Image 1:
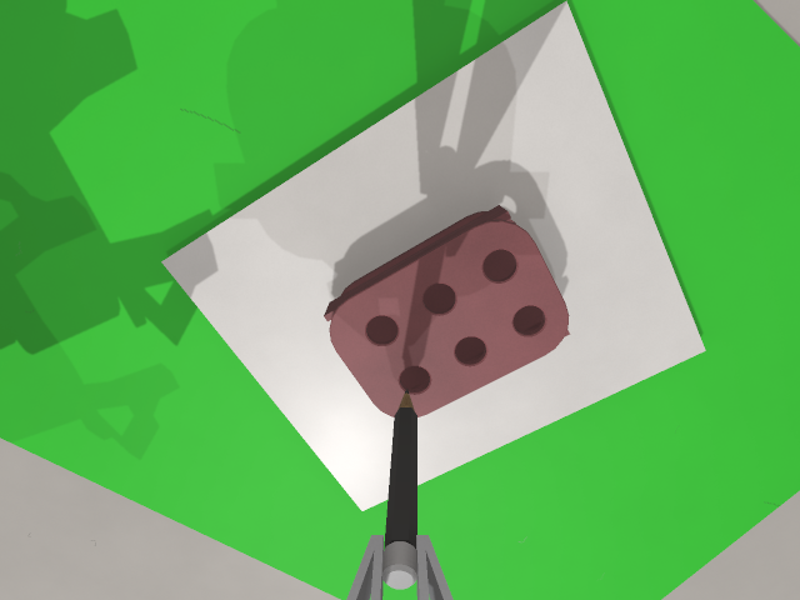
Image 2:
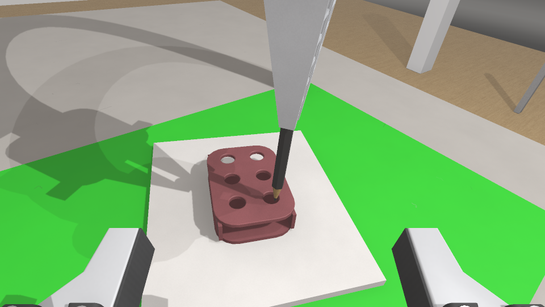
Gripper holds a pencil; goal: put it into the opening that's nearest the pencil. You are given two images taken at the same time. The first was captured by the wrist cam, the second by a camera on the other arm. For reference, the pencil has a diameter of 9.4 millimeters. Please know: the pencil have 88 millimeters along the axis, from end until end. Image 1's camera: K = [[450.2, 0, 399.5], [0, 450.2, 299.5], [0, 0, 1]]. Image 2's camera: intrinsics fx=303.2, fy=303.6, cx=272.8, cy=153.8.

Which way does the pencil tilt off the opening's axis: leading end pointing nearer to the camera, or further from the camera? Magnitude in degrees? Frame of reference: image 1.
nearer, 2.5°
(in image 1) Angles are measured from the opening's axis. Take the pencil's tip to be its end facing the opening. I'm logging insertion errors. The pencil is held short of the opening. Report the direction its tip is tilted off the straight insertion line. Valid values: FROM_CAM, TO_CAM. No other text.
TO_CAM
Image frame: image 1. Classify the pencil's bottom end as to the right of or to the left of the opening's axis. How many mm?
left, 4 mm
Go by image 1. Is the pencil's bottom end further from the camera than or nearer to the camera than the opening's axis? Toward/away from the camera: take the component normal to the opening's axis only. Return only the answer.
further
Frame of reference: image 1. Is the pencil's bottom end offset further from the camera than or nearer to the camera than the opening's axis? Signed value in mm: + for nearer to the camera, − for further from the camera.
-4
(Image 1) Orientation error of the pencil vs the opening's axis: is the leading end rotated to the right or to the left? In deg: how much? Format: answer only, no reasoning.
right, 2.3°
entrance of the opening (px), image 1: (415, 380)
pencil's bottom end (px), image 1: (407, 390)
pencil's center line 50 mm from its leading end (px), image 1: (403, 474)
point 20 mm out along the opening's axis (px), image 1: (416, 406)
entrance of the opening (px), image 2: (271, 197)
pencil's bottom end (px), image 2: (274, 200)
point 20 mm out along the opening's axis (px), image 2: (272, 179)
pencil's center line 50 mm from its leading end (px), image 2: (282, 154)
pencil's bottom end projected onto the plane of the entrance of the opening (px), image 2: (274, 201)
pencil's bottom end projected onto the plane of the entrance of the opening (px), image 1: (406, 388)
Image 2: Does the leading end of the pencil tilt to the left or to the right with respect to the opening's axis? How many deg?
left, 2.1°
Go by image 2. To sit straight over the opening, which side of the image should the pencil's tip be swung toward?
Right
